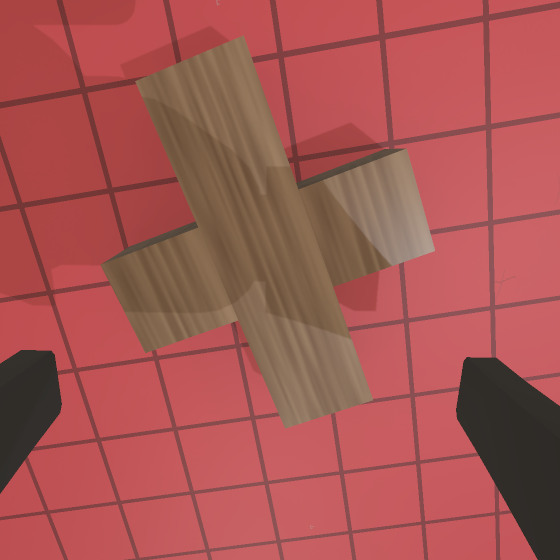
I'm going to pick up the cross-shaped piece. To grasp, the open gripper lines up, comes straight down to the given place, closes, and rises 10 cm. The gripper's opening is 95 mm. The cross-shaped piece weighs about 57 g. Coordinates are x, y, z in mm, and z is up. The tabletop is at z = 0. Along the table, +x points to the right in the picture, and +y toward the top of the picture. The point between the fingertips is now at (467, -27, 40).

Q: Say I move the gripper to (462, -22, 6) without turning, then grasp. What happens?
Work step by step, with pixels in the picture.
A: Open fingertips: (93, 310) and (400, 315)
Their height above the table: 6 mm
Way in: clear.
The fingers overlap it by 17 mm from their tips.
Width at the pads: 65 mm
Once gripped, the pads press on it about 20° from head-on.
Weight: about 57 g
Center of mass: (268, 248), 22 mm horizontally from the middle of where it's gripped
The pads can hold that.
Answer: It's held firmly, and lifts cleanly.
